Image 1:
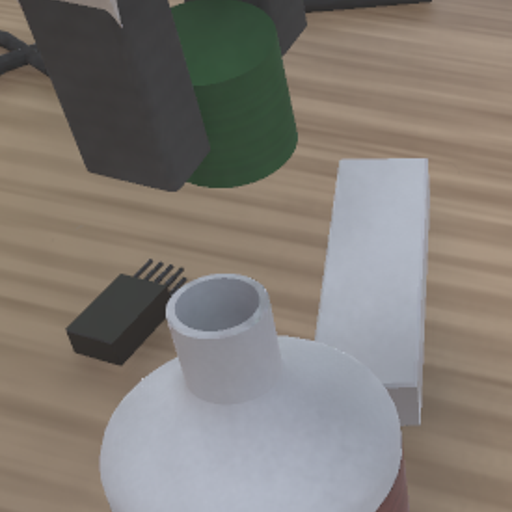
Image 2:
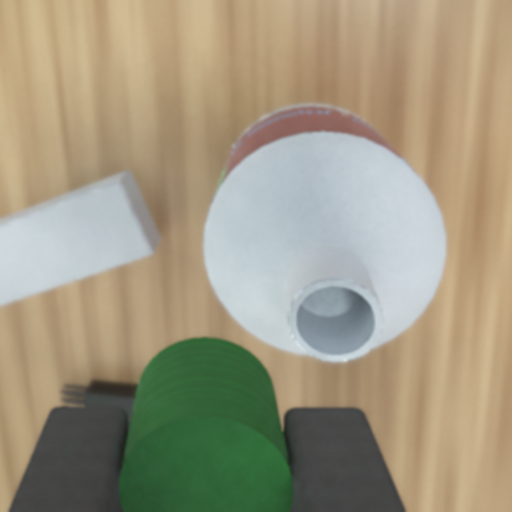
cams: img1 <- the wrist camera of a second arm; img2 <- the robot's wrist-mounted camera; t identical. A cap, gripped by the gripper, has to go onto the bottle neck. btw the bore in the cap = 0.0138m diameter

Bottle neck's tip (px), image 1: (217, 303)
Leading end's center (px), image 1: (230, 145)
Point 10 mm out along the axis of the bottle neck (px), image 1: (200, 235)
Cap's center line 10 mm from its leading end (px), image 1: (211, 73)
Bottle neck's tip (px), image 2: (335, 321)
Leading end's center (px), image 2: (205, 397)
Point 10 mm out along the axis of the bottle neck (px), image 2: (344, 366)
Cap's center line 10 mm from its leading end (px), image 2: (205, 459)
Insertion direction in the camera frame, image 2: [0.16, -0.26, 0.95]
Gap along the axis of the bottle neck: 11.4 mm
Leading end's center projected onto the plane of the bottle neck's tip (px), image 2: (215, 344)
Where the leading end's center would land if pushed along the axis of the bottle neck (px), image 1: (247, 222)
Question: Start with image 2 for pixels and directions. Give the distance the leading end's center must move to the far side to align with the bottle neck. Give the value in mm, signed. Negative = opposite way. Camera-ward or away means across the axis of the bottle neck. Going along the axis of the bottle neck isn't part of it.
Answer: -4.5
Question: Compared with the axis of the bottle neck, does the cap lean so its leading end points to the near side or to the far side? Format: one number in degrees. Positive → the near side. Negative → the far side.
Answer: -1.5
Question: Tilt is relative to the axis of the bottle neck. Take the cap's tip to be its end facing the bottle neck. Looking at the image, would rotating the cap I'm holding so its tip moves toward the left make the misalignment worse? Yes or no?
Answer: Yes
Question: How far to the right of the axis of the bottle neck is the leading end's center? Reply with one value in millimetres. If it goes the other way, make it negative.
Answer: -16.4
